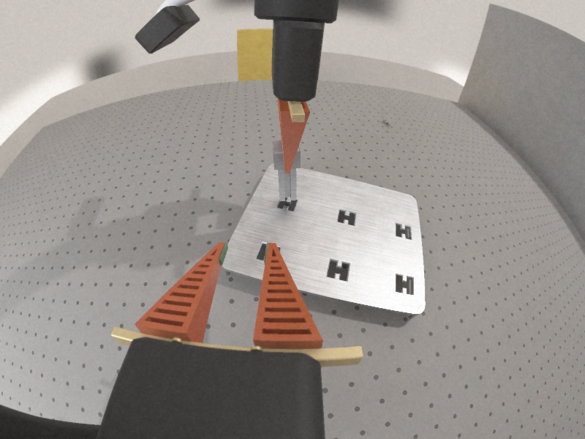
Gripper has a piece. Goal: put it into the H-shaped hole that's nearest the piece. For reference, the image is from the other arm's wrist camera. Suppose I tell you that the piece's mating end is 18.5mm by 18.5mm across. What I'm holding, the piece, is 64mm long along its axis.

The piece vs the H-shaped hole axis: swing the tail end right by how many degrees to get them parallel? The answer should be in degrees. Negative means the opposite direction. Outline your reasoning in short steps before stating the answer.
Tip at [287, 195]
20 mm back along its center line: [287, 181]
If it were straight, that would be at [288, 182]
The difference has a component of 1.4 px left
At about 0.92 px/mm, that's 1.4 / 0.92 = 1.5 mm
Its tail end leans asin(1.5 / 20) = 4° that way, so its tip points right
=> +4
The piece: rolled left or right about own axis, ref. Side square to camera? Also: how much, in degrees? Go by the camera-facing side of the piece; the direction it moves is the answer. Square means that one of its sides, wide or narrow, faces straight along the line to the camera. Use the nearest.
3° right
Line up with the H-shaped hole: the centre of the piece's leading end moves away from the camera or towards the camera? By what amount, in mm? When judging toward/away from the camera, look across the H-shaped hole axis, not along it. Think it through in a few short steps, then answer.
Tip at [287, 195], H-shaped hole at [287, 203]
Gap along the axis ≈ 8.9 mm
Pushed straight in, it lands at [287, 200]
Its miss has a component of 2.2 px away from the camera
Scale that way ≈ 0.61 px/mm
Offset = 2.2 / 0.61 = 3.6 mm
=> 3.6 mm towards
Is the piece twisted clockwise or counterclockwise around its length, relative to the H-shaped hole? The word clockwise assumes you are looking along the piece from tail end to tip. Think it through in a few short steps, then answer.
Across its tip, its midline runs from [279, 196] to [295, 194]
Matched to the H-shaped hole, that would run from [279, 194] to [295, 196]
So it's rolled about 20° counterclockwise
=> counterclockwise
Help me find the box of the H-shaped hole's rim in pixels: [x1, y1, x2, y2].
[277, 196, 297, 210]
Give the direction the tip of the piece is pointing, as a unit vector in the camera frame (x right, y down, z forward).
[0.01, 0.69, 0.73]
